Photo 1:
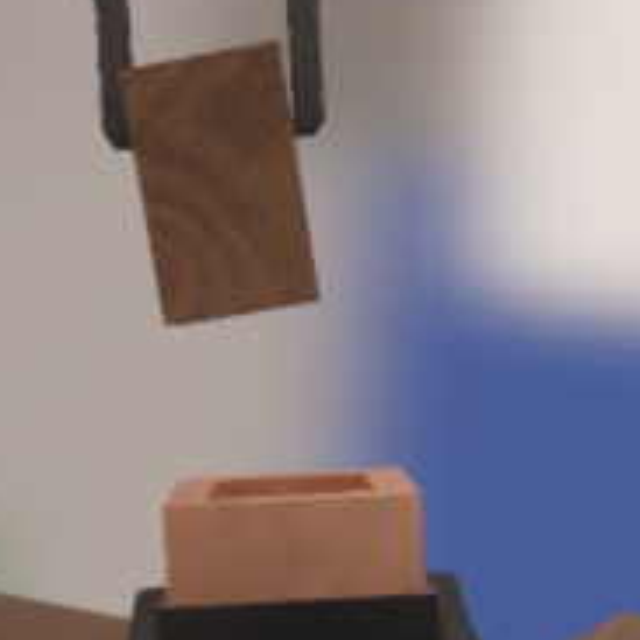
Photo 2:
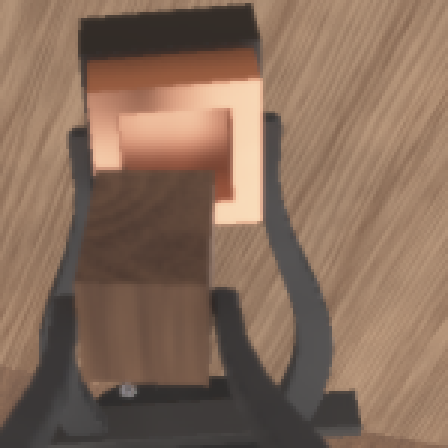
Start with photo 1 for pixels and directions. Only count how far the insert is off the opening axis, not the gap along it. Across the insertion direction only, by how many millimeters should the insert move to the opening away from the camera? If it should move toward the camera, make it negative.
-3.4 mm
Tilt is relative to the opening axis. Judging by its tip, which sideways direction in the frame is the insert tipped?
Right
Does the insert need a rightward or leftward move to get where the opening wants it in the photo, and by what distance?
Rightward, 4.9 mm
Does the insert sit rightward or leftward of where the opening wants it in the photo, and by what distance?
Leftward, 4.9 mm
